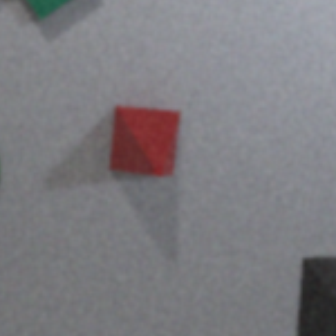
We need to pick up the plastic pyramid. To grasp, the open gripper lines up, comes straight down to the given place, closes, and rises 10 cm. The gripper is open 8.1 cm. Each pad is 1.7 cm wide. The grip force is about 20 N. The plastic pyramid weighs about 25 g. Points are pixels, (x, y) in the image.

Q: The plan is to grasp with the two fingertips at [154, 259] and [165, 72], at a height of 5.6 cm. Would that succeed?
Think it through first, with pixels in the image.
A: Way in: clear.
The fingers overlap it by 1.3 cm from their tips.
Width at the pads: 0.9 cm
Once gripped, the pads press on it about 10° from head-on.
Weight: about 25 g
Center of mass: [147, 148], 0.0 cm horizontally from the middle of where it's gripped
The pads can hold that.
Answer: Yes.
